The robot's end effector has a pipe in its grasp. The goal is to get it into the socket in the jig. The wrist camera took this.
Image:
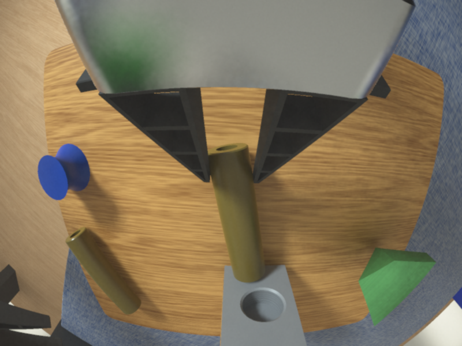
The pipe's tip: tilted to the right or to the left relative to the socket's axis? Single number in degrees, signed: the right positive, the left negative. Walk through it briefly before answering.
Tip at (249, 270)
50 mm back along its center line: (241, 229)
If it were straight, that would be at (252, 229)
The difference has a component of 10.9 px to the left
At about 1.17 px/mm, that's 10.9 / 1.17 = 9.3 mm
Its rear end leans asin(9.3 / 50) = 11° that way, so its tip points to the right
=> 11
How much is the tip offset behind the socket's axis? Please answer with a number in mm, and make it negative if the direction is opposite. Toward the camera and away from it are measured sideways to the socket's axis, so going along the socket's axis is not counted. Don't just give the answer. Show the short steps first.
Tip at (249, 270), socket at (263, 303)
Gap along the axis ≈ 3.1 mm
Pushed straight in, it lands at (248, 273)
Its miss has a component of 29.0 px away from the viewer
Scale that way ≈ 0.78 px/mm
Offset = 29.0 / 0.78 = 37.2 mm
=> 37.2
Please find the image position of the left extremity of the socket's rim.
(242, 301)
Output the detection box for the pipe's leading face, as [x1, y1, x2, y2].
[233, 260, 265, 282]
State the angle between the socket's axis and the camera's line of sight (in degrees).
37
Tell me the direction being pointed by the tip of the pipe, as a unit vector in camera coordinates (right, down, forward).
[0.17, 0.94, 0.30]
